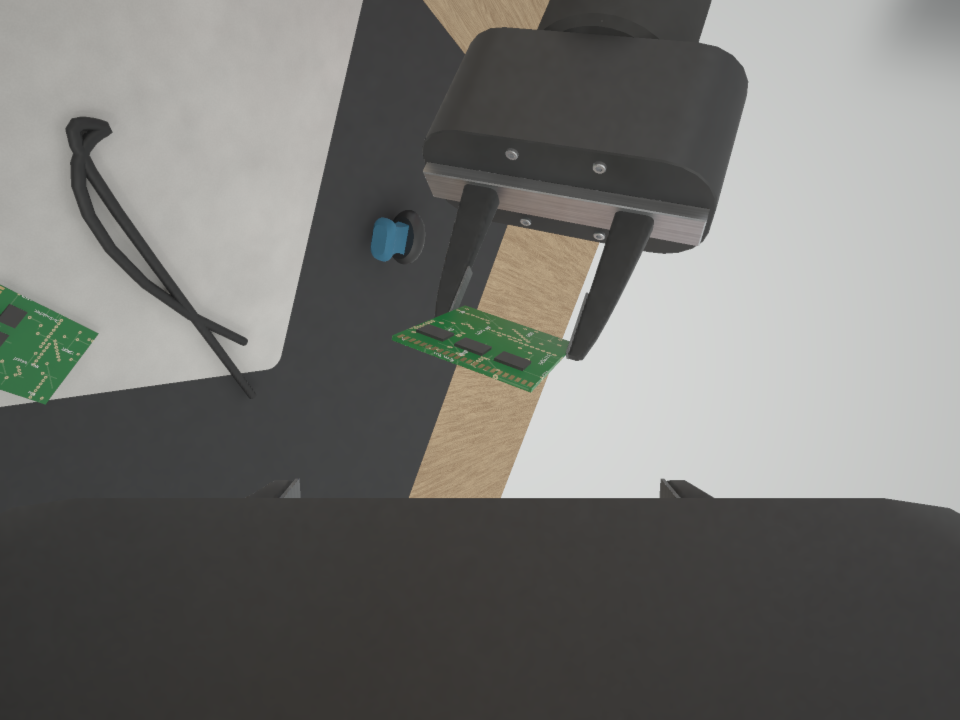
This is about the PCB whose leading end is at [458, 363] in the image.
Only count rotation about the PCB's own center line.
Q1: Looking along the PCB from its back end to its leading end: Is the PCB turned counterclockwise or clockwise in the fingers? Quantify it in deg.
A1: counterclockwise, 5°
